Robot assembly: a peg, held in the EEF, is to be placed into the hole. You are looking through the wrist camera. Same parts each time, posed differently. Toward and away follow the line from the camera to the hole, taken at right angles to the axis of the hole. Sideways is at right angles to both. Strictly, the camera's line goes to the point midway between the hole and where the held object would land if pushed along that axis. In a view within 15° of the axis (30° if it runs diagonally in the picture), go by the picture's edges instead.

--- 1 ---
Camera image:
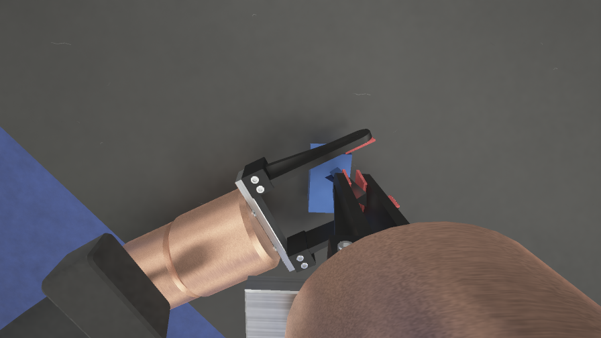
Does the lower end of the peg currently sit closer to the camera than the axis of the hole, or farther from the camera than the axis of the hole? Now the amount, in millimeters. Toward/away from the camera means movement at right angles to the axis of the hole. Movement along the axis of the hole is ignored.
closer, 4.9 mm
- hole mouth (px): (331,177)
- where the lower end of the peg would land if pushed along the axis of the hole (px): (334,170)
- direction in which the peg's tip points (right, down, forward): [-0.06, -0.17, 0.98]

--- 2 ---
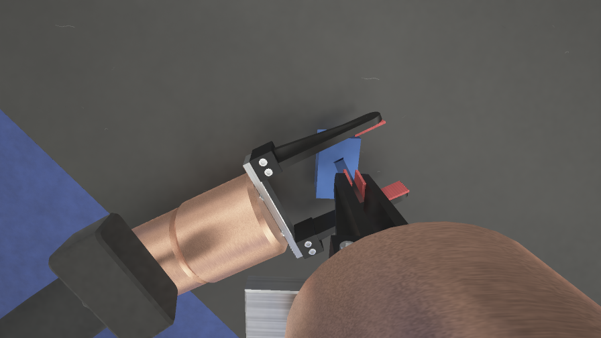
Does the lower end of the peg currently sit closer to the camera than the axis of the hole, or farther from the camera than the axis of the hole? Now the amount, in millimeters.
0.0 mm
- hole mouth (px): (339,162)
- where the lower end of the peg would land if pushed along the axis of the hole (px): (339,162)
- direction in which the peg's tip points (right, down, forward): [0.01, -0.32, 0.95]

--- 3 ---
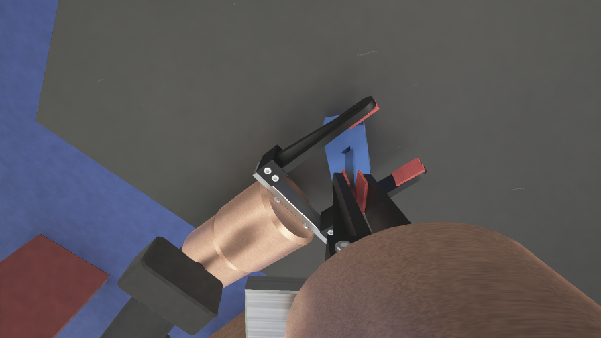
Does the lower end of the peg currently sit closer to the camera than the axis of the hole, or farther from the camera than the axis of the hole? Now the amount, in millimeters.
closer, 0.5 mm
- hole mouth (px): (347,151)
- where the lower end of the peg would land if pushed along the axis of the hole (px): (351,151)
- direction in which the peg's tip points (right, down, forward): [0.15, -0.49, 0.86]

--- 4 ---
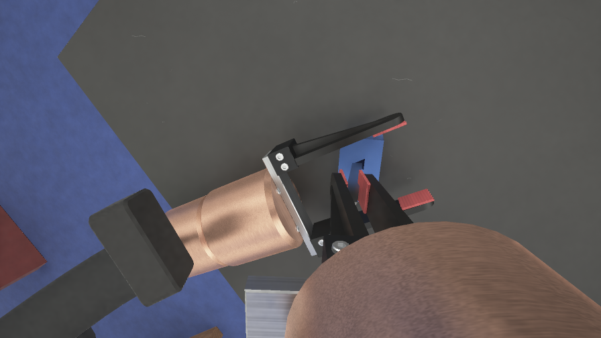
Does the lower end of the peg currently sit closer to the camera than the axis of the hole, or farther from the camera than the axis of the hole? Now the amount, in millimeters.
farther, 1.7 mm
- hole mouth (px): (360,164)
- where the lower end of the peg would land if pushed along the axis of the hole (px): (357,165)
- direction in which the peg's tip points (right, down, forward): [0.25, -0.28, 0.93]

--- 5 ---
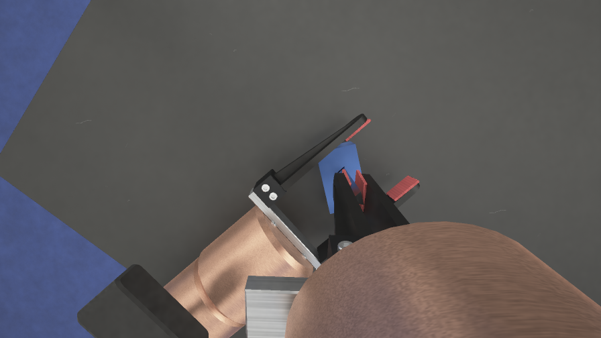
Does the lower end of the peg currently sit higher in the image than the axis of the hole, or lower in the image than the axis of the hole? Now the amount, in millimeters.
higher, 0.2 mm
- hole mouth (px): (342,172)
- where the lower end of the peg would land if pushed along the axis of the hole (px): (342,172)
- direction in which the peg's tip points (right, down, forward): [0.05, -0.15, 0.99]

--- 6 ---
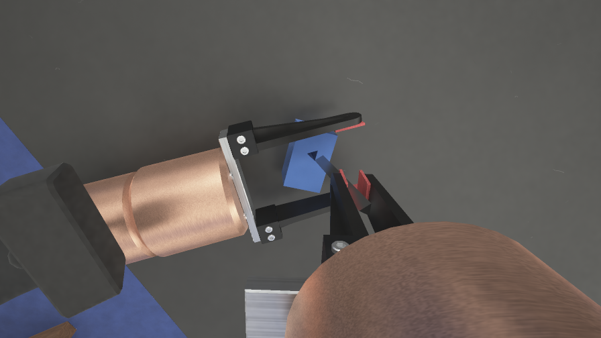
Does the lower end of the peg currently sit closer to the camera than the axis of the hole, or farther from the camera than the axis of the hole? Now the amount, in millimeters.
farther, 2.4 mm
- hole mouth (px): (313,154)
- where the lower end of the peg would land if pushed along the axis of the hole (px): (317,155)
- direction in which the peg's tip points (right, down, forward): [-0.27, -0.37, 0.89]

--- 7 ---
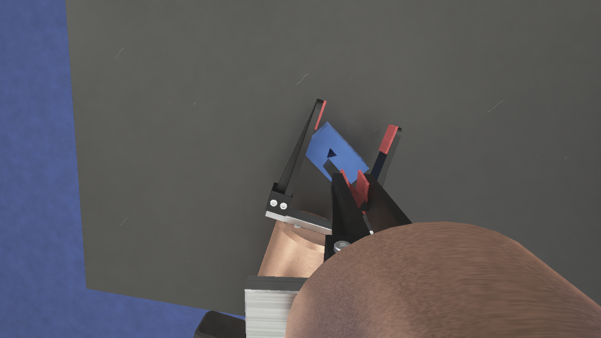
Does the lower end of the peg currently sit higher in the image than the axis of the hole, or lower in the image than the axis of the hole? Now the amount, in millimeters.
lower, 2.9 mm
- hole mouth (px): (331,153)
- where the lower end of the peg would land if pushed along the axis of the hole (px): (327,157)
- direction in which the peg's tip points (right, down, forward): [-0.16, -0.32, 0.94]

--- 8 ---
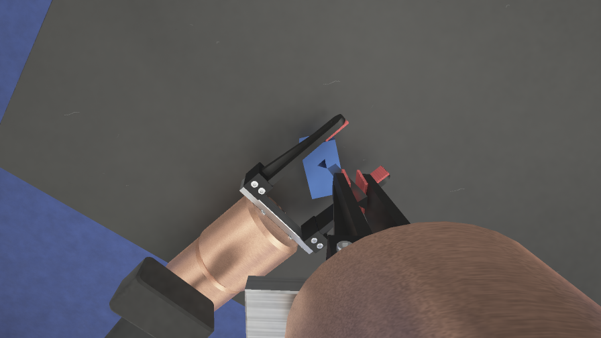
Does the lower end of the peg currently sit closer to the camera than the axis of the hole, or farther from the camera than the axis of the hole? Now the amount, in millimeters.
closer, 5.3 mm
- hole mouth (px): (322,164)
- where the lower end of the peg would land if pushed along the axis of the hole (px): (329,156)
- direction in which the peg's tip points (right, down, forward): [-0.09, -0.23, 0.97]
